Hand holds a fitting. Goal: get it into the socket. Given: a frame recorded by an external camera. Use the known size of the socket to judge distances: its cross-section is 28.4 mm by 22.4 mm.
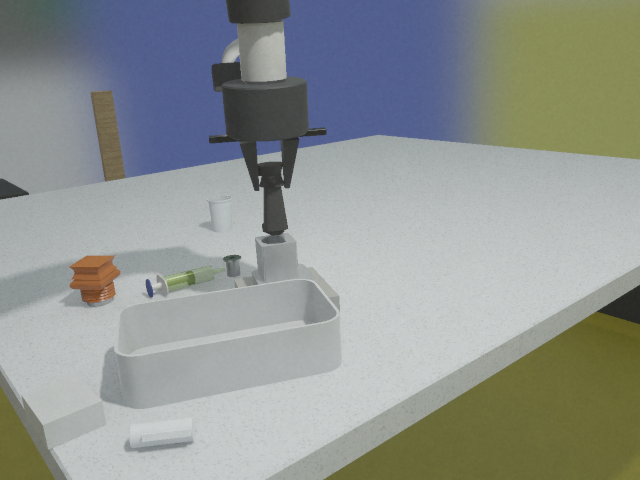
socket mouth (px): (275, 239)
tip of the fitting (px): (276, 233)
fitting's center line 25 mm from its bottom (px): (274, 210)
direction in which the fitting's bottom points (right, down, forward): [0.06, 0.95, 0.29]
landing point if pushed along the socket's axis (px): (276, 237)
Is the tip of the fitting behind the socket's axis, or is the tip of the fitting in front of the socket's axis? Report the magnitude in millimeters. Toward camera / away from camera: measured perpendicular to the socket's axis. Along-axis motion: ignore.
Unclear from this view: probably between 1.0 mm behind and 16.0 mm behind. A closer look or another angle would help.
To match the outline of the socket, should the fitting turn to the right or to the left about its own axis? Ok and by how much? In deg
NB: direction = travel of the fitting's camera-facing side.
8° right
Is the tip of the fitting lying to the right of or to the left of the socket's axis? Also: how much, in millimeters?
1.4 mm right
